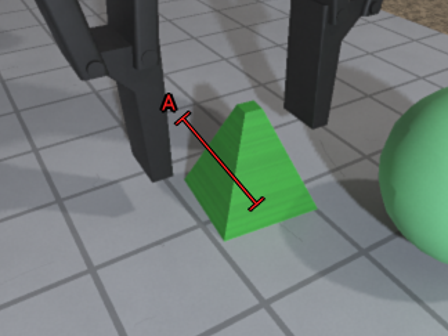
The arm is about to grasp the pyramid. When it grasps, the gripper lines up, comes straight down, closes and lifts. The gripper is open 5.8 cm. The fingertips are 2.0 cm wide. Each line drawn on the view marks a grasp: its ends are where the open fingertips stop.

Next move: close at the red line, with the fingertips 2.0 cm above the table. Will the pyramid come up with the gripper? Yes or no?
Yes
